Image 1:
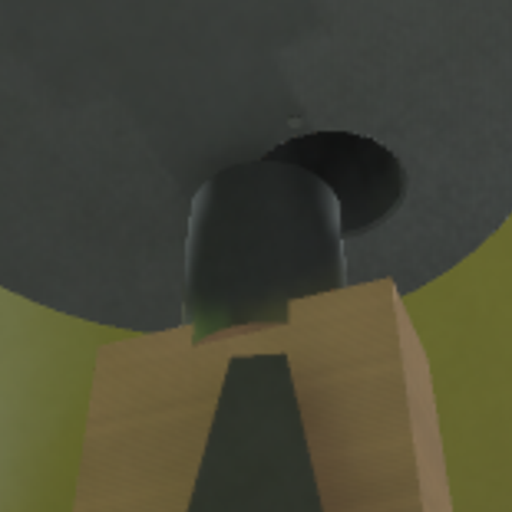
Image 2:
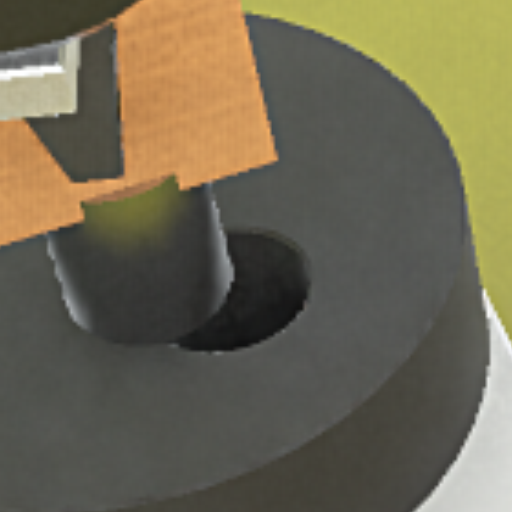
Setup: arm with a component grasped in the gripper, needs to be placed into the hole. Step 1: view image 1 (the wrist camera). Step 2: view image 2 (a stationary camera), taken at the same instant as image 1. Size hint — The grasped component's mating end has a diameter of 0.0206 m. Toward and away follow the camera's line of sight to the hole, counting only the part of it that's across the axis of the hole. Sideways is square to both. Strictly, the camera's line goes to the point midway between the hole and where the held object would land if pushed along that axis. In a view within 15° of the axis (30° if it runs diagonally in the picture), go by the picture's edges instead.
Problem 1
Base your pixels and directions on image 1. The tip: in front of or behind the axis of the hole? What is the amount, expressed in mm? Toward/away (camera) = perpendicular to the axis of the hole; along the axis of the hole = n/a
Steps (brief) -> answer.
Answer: Image 1: tip at [264, 210], hole at [327, 188]
Image 2: tip at [150, 288], hole at [225, 287]
Let g be the gap along the axis, d the offset away from image 1's camera, and s the offset to the right in image 1
s ≈ -8.8 mm
In image 1 it looks 2.3 mm out along the axis: 0.74 g + 0.68 d + 0.03 s = 2.3
In image 2 it looks 2.0 mm out along the axis: 0.71 g - 0.69 d - 0.13 s = 2.0
Solving: g = 2.4 mm, d = 1.2 mm
Answer: Behind, 1.2 mm
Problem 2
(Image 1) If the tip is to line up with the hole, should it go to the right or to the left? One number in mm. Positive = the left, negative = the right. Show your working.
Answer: Tip at [264, 210], hole at [327, 188]
Gap along the axis ≈ 2.4 mm
Pushed straight in, it lands at [264, 197]
Its miss has a component of 63.4 px to the left
Scale that way ≈ 7.18 px/mm
Offset = 63.4 / 7.18 = 8.8 mm
Answer: -8.8
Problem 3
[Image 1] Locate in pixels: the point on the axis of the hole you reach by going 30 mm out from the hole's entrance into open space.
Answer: [343, 384]
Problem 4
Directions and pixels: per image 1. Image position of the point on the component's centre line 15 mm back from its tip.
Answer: [265, 301]
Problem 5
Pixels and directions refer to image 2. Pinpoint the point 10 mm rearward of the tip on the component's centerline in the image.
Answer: [134, 232]
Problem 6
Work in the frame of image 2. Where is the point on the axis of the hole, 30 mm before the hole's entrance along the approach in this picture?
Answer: [180, 113]
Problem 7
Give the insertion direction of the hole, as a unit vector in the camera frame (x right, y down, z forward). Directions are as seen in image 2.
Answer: [0.00, 0.66, 0.75]
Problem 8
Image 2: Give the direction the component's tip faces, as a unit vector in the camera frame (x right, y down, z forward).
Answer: [0.00, 0.66, 0.75]
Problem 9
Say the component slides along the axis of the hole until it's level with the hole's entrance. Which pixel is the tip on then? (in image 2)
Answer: [154, 301]
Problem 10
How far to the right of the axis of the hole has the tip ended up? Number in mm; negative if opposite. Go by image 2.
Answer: -8.9
